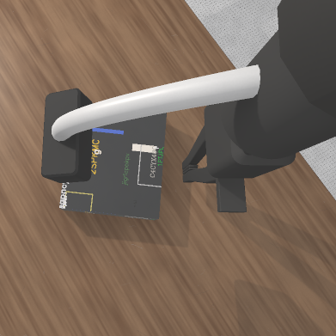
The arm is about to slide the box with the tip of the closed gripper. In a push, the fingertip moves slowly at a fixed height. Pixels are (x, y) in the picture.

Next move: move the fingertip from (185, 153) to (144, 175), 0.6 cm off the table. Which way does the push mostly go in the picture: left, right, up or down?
left

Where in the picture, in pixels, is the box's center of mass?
(114, 161)

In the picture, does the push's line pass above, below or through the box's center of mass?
Below it

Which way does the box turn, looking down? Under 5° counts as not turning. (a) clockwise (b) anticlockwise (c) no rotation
a
